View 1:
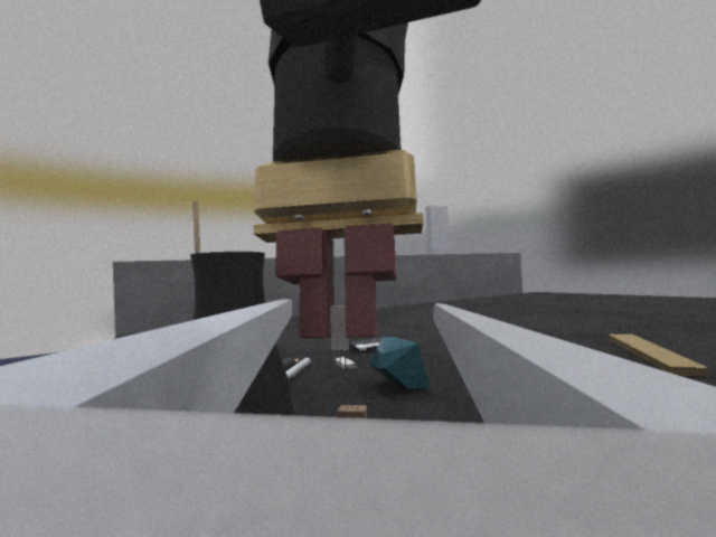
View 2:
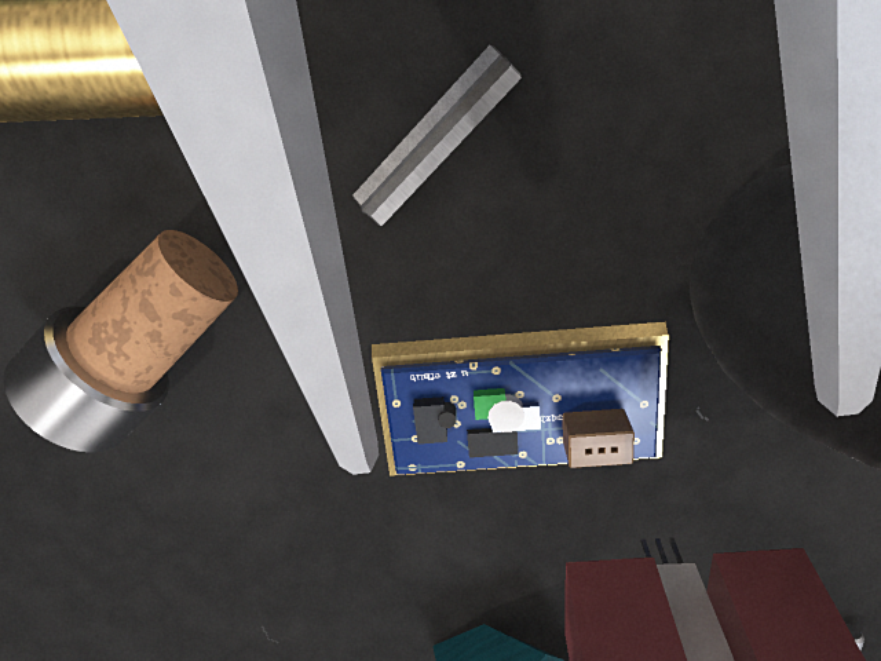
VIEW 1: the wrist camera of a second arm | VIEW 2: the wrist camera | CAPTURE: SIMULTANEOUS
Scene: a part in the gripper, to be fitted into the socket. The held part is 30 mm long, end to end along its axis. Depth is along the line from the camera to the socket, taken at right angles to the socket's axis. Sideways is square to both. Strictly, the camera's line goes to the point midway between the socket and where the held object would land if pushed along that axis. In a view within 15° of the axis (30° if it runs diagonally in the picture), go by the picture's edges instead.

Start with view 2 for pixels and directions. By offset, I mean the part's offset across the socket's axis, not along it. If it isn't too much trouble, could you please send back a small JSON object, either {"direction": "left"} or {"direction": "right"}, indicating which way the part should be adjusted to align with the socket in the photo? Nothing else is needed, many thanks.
{"direction": "left"}
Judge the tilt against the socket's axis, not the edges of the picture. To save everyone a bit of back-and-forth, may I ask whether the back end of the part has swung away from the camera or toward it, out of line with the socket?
Toward
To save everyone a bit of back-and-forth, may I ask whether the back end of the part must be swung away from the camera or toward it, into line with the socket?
Away
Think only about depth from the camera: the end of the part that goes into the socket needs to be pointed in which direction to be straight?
Toward the camera
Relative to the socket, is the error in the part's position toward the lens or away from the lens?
Away from the lens
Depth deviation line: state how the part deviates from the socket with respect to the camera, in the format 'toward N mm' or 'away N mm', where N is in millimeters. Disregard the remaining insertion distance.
away 9 mm
